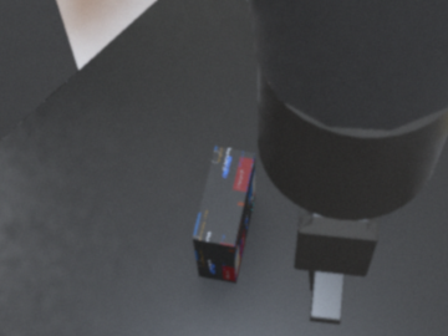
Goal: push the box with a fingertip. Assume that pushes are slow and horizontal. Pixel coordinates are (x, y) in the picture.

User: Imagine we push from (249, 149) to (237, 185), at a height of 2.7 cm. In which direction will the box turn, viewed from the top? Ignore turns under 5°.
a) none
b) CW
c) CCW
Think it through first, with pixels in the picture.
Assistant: In the picture, it goes mostly down.
The center of mass is at (226, 216). Projected to the push's height, it's at (226, 221).
The push's line passes through the center of mass.
Pushing down, through the center of mass, slides it with almost no turn.
Answer: a
